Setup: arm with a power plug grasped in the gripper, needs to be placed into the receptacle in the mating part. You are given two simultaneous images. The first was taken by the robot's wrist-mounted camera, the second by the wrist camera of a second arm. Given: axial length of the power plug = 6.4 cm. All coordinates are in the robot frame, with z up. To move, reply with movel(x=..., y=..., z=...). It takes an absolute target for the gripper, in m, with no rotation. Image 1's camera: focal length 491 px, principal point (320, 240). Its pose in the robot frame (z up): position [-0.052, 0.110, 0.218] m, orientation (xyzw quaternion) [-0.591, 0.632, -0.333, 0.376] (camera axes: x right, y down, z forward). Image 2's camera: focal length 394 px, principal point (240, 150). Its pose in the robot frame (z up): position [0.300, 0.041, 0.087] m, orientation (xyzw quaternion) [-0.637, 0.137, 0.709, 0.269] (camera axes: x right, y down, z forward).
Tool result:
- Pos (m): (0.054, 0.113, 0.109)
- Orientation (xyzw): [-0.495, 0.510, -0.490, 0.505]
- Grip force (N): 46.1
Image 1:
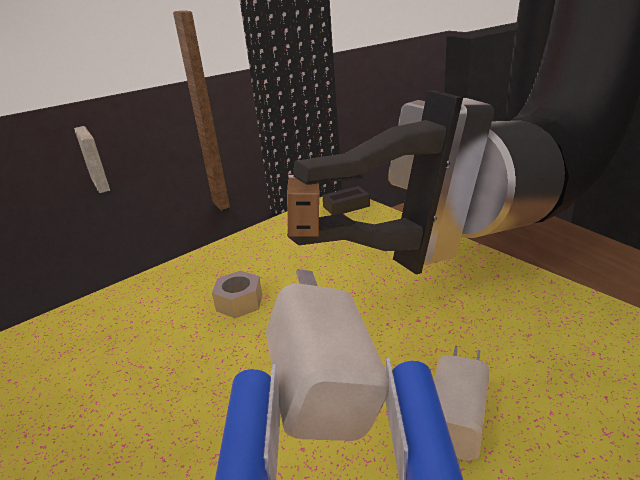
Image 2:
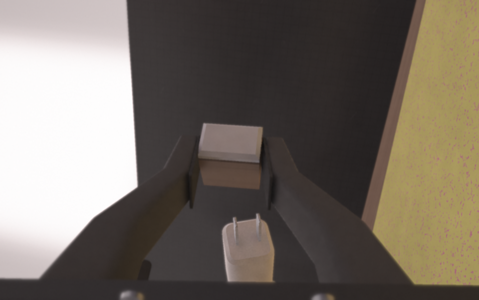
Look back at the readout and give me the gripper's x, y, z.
(0.054, 0.113, 0.109)
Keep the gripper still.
movel(x=0.054, y=0.113, z=0.109)
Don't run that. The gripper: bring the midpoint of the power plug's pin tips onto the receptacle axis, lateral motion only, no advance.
movel(x=0.054, y=0.112, z=0.113)
